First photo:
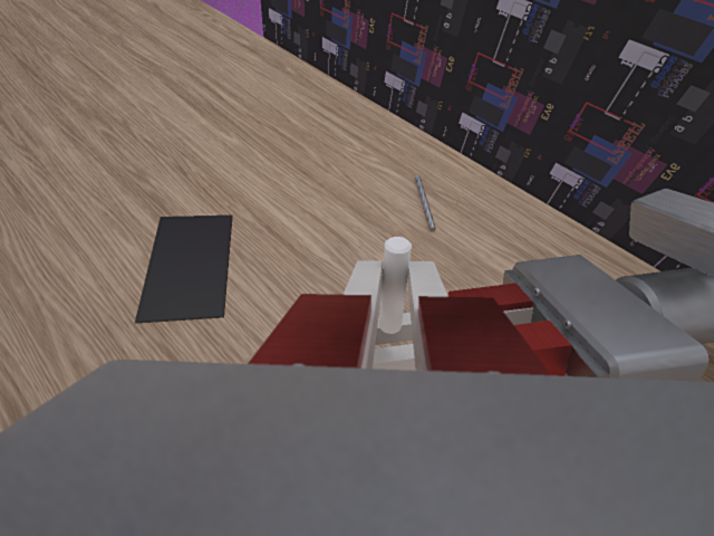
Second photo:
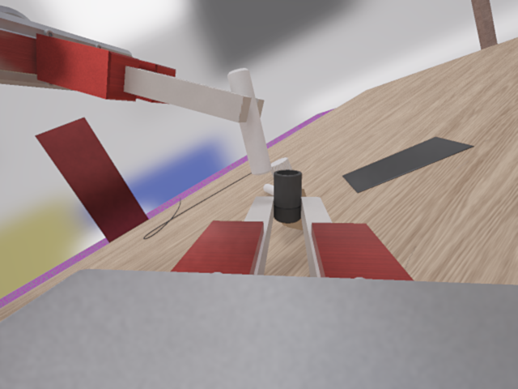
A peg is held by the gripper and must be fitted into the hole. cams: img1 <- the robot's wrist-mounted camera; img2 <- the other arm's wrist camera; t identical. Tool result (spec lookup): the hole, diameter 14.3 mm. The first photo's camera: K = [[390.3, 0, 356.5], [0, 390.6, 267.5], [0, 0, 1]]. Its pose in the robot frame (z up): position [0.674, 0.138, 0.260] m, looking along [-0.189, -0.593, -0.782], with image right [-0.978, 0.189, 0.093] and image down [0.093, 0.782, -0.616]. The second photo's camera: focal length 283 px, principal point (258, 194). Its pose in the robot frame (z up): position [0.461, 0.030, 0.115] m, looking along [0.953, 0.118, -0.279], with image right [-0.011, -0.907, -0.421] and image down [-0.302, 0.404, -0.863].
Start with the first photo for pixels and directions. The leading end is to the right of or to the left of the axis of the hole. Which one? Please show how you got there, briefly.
Leading end at (390, 326), hole at (356, 317)
Gap along the axis ≈ 3.5 mm
Pushed straight in, it lands at (389, 331)
Its miss has a component of 33.5 px to the right
Scale that way ≈ 1.81 px/mm
Offset = 33.5 / 1.81 = 18.5 mm
Answer: right

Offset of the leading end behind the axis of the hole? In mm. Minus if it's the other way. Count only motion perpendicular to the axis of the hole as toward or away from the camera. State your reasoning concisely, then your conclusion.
The first photo: leading end at (390, 326), hole at (356, 317)
The second photo: leading end at (262, 173), hole at (287, 172)
Let g be the gap along the axis, d the offset away from the first photo's camera, and s the offset to the right in the first photo
s ≈ 18.5 mm
In the first photo it looks -4.6 mm out along the axis: 0.81 g + 0.58 d - 0.03 s = -4.6
In the second photo it looks -14.6 mm across the axis (right is positive): 0.99 d - 0.16 s = -14.6
Solving: g = 3.4 mm, d = -11.8 mm
Answer: -11.8

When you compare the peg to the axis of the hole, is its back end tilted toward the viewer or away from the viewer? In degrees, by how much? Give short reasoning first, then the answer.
If it were straight, the peg would be seen about 53° from end-on
It's seen about 41° from end-on
Its back end leans 53 - 41 = 12° toward the viewer, so its leading end points away from the viewer
Answer: 12 degrees toward

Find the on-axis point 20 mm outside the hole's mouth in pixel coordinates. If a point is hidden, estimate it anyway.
(357, 287)

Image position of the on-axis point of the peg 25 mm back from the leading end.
(393, 293)

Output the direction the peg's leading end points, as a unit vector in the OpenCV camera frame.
[-0.01, 0.75, 0.66]

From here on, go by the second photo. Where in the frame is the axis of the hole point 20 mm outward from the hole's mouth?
(288, 140)

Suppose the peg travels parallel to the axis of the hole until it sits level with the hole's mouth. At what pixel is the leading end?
(262, 179)

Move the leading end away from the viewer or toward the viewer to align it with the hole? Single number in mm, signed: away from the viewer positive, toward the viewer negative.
15.7

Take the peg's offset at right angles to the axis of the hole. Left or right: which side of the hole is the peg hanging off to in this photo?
left
